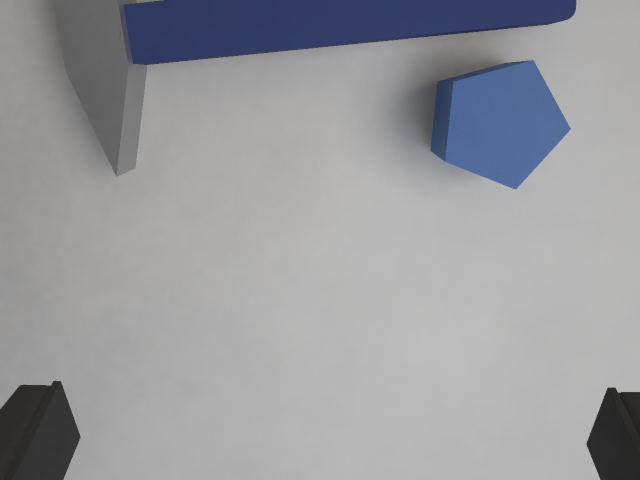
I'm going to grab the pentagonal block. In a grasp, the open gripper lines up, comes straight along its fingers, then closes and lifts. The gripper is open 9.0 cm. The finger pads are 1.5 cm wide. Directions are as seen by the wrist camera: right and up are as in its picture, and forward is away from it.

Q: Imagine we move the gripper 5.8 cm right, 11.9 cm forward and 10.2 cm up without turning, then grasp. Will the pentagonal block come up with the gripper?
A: No

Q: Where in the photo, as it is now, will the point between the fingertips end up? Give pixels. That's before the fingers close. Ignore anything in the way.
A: (483, 40)

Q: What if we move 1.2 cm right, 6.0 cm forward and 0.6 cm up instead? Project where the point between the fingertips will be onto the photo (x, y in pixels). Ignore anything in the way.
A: (373, 326)

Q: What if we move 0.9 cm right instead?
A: (381, 409)

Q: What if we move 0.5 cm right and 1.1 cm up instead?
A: (358, 350)

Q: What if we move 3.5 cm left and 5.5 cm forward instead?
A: (192, 353)

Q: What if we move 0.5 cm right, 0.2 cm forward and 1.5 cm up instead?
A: (360, 326)
